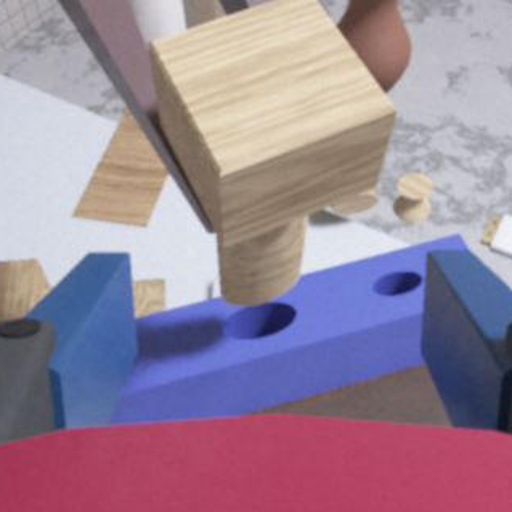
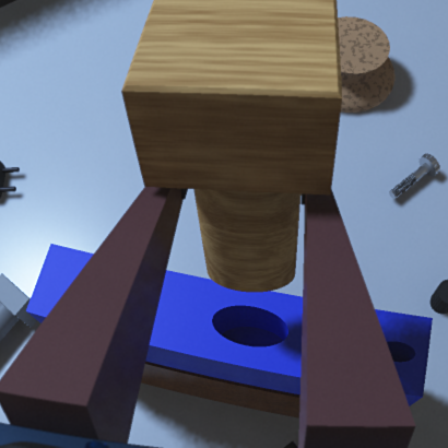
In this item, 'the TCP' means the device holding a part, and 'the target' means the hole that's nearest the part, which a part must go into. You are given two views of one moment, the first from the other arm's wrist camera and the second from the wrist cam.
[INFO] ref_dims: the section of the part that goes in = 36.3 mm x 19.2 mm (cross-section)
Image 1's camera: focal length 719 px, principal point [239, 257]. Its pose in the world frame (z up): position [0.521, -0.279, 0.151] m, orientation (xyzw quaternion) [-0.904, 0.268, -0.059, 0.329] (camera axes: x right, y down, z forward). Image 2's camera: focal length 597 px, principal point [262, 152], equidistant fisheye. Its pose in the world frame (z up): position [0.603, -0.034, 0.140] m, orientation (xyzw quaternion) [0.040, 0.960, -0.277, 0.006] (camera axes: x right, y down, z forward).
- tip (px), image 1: [260, 281]
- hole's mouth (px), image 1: [259, 320]
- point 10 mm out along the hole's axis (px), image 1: [258, 308]
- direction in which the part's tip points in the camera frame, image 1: [0.01, 0.49, 0.87]
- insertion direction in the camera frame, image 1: [0.07, 0.63, 0.78]
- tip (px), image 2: [251, 271]
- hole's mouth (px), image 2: [250, 326]
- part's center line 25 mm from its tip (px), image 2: [249, 237]
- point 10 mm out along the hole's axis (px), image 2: [248, 320]
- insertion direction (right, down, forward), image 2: [0.03, 0.53, 0.85]
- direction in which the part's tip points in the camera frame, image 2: [0.01, 0.67, 0.74]
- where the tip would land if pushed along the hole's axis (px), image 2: [255, 304]
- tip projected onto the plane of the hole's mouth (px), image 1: [265, 339]
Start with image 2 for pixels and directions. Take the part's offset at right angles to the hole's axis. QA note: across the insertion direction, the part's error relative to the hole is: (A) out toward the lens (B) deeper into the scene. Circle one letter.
B
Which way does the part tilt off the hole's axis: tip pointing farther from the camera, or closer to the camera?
closer
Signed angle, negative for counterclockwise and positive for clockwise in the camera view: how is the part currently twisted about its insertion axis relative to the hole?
-9°
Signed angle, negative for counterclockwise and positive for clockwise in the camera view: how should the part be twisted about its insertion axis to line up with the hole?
9°
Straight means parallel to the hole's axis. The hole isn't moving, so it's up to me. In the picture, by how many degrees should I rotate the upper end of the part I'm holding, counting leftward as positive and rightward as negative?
3°
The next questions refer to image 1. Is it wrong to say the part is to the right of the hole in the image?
No
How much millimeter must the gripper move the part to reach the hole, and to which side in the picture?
1.9 mm to the left
